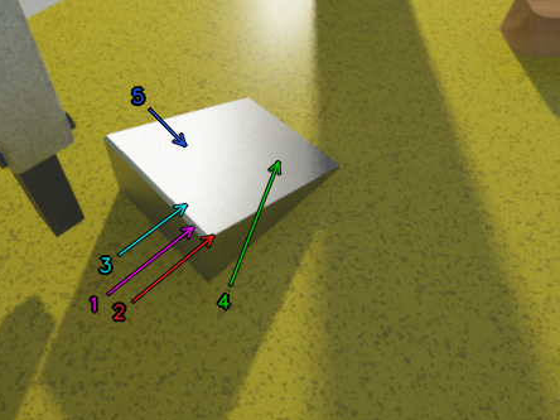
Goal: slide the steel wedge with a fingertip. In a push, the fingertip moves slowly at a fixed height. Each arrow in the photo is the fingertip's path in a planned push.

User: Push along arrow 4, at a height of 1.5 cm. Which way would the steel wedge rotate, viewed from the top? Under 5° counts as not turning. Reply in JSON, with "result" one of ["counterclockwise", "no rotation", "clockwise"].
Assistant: {"result": "counterclockwise"}
